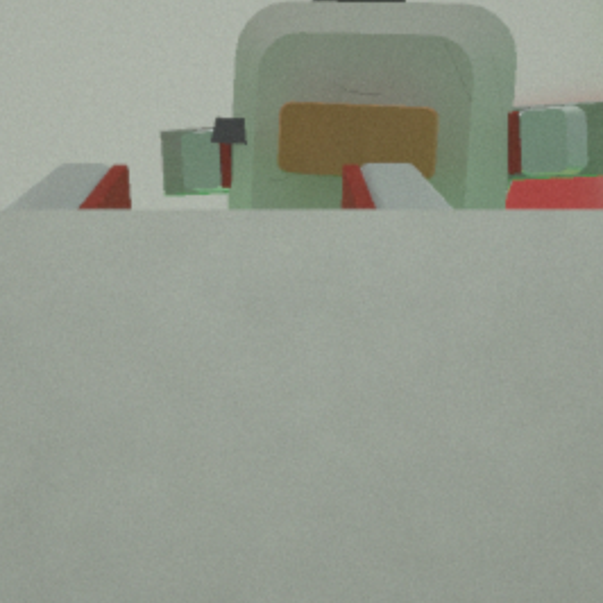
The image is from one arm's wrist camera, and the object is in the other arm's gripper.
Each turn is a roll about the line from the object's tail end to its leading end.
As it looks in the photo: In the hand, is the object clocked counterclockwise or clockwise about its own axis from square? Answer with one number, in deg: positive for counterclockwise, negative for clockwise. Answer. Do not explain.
-6
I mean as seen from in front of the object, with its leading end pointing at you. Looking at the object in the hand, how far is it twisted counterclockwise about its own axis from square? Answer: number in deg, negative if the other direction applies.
-6
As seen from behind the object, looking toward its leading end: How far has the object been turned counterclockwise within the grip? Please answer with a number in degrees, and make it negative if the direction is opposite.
6
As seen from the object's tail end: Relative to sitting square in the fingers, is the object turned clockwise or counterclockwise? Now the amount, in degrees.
6 deg counterclockwise
